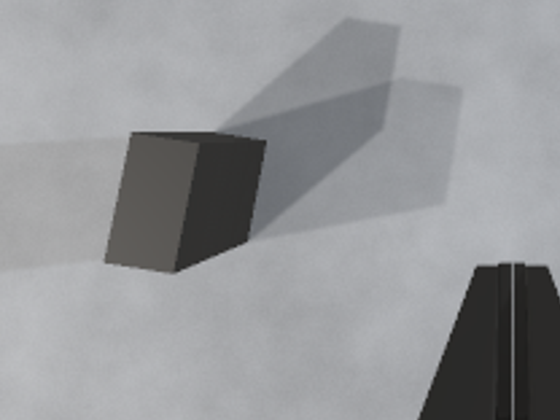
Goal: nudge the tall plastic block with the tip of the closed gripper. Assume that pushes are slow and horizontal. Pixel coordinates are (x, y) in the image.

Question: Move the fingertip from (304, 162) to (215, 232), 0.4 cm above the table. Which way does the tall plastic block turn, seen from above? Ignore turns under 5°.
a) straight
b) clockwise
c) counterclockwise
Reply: b

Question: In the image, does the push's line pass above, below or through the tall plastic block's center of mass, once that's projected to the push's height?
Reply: Below it

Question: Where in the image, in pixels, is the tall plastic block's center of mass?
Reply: (195, 193)
